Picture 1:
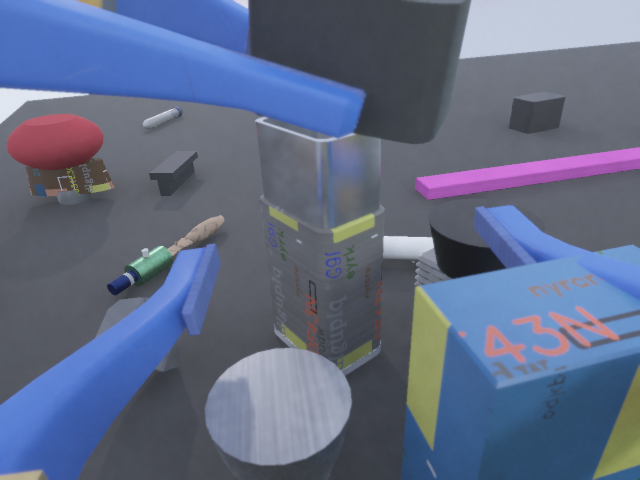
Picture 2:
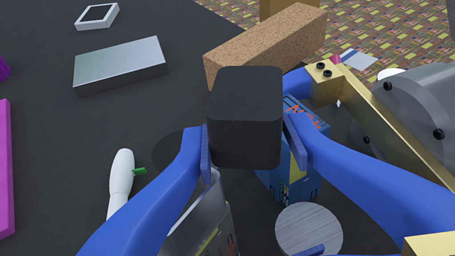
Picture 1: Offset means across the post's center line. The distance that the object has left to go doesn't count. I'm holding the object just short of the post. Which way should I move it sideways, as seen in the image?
Left.

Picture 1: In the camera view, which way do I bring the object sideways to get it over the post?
To the left

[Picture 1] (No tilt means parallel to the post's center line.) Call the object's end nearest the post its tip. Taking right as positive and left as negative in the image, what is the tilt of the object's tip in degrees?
-5°

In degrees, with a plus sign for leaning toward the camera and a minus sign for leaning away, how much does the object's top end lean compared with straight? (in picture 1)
+4°

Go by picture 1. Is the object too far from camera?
No

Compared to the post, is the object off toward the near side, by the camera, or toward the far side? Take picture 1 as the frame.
Toward the near side, 33.8 mm.
